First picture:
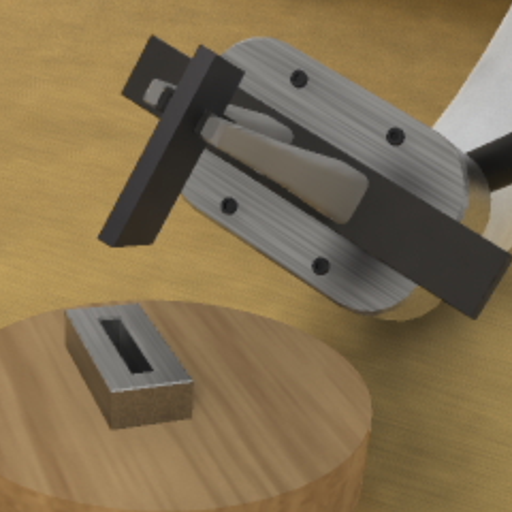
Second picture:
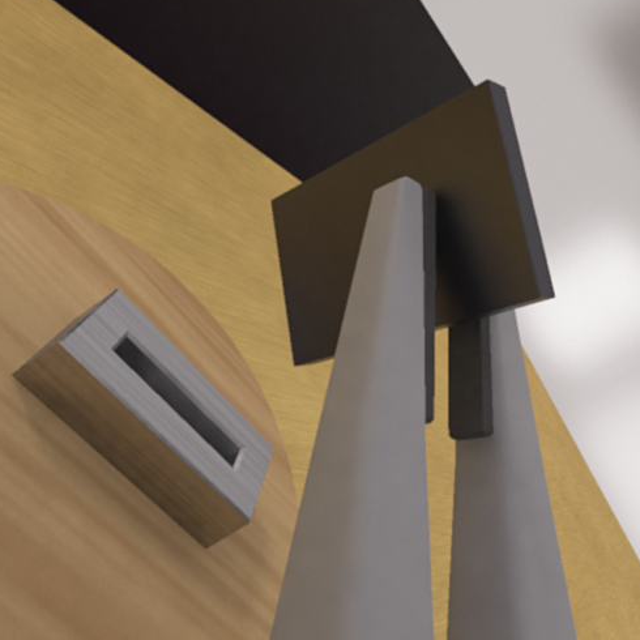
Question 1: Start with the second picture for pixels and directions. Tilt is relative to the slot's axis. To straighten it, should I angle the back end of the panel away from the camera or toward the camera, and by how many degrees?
Away from the camera, 27 degrees
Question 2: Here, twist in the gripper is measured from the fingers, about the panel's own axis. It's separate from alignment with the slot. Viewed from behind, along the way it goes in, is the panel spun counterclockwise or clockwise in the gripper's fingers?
counterclockwise
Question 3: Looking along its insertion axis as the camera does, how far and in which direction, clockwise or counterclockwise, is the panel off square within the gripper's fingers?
It's 17° counterclockwise off square in the fingers.
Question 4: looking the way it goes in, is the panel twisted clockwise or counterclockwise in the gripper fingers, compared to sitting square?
counterclockwise
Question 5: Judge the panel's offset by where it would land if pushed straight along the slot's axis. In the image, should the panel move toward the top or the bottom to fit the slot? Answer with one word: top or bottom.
bottom
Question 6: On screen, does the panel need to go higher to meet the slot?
No
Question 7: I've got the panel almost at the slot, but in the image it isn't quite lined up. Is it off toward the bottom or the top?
top
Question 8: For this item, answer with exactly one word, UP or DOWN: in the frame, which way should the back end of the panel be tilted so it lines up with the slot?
UP
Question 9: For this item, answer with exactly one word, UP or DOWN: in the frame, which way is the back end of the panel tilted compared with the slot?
DOWN
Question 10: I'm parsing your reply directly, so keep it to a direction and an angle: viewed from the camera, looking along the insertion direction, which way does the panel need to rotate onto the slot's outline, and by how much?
counterclockwise 39°
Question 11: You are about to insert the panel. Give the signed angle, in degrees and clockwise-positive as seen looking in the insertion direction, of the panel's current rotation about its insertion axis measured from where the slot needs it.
+39°
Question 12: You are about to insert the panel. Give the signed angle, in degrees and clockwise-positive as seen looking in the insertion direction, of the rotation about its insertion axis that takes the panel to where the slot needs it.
-39°
